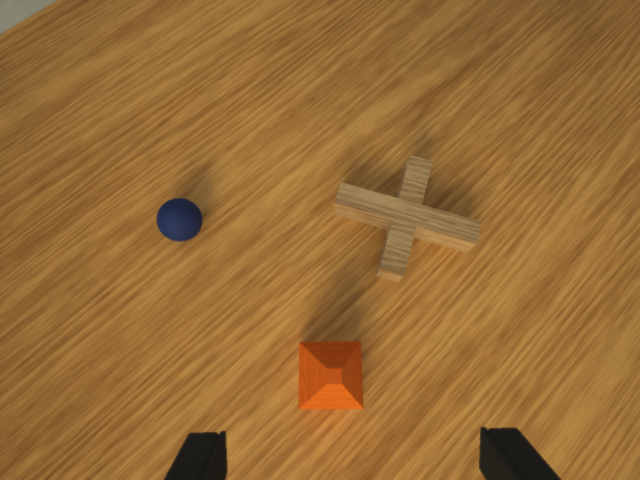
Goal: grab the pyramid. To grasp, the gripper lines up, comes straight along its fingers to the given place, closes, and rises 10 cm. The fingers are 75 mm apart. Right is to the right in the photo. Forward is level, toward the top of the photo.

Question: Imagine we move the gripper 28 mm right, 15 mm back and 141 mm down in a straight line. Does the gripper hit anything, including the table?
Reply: Yes.
